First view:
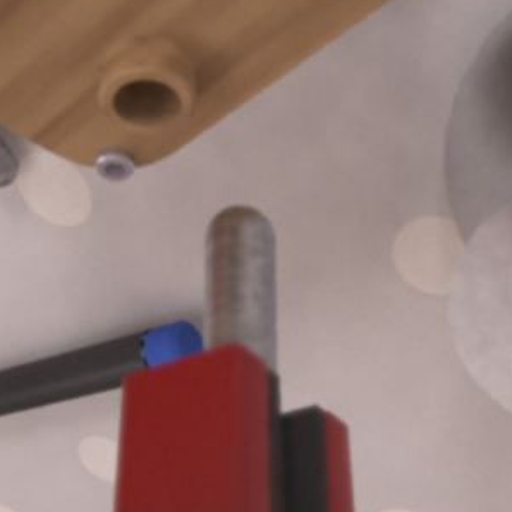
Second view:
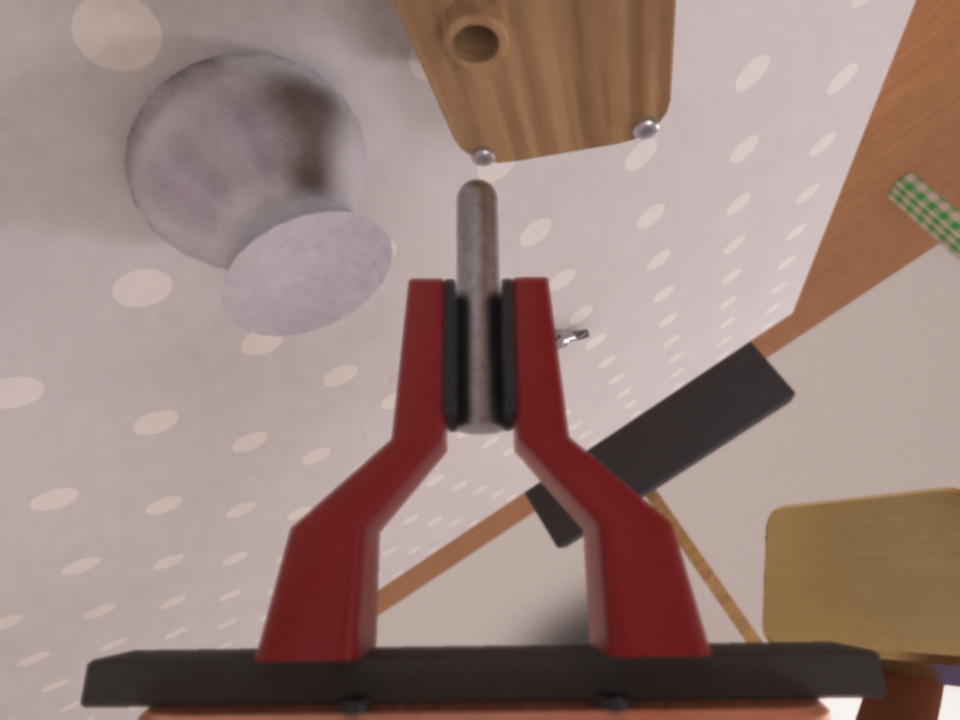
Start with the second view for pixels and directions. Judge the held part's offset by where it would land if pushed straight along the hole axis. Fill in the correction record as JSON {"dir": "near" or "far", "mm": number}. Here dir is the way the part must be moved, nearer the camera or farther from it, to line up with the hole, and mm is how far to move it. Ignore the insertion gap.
{"dir": "near", "mm": 13}
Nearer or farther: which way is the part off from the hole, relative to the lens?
Farther
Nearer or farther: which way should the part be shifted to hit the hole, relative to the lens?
Nearer
